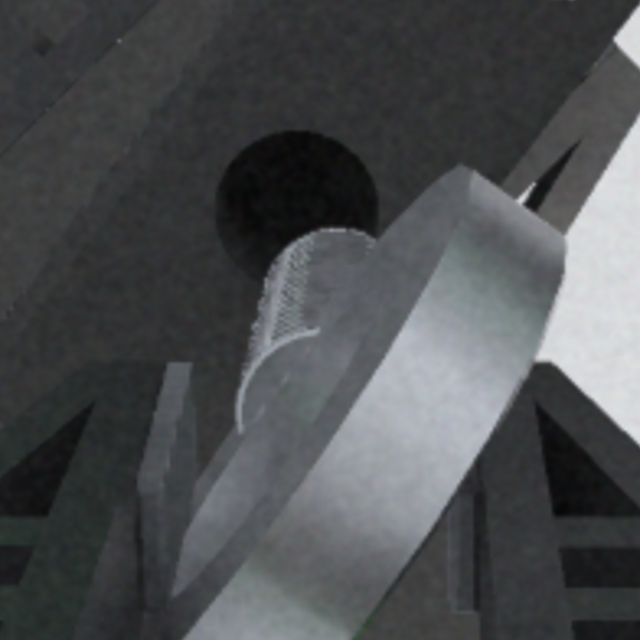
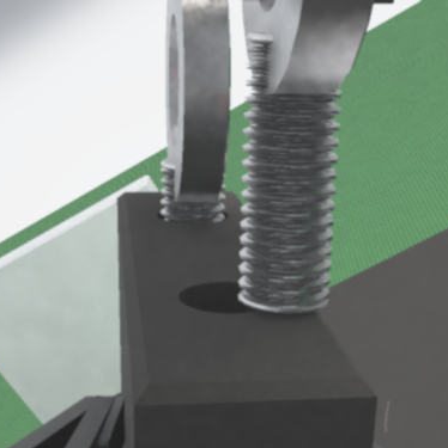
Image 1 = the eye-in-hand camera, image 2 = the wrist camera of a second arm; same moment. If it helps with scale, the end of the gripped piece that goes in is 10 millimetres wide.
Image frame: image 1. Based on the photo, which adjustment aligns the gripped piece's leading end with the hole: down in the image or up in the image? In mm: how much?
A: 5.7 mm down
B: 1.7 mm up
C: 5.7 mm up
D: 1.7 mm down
C
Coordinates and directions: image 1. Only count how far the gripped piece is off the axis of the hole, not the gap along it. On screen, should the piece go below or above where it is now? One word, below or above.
above
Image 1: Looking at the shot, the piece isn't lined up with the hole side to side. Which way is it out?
Right
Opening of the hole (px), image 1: (296, 211)
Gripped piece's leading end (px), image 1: (338, 298)
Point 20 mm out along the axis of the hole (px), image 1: (281, 279)
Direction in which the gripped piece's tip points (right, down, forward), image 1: [0.01, -0.19, 0.98]
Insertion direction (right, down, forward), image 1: [0.01, -0.19, 0.98]
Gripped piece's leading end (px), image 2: (283, 301)
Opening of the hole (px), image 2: (227, 296)
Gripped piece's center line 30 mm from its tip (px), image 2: (297, 5)
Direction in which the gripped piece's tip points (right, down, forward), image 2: [-0.02, 0.94, 0.35]
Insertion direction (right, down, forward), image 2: [-0.02, 0.94, 0.35]
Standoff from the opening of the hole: 0.4 mm
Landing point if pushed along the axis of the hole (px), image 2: (283, 304)
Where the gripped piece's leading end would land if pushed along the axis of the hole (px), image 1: (338, 296)
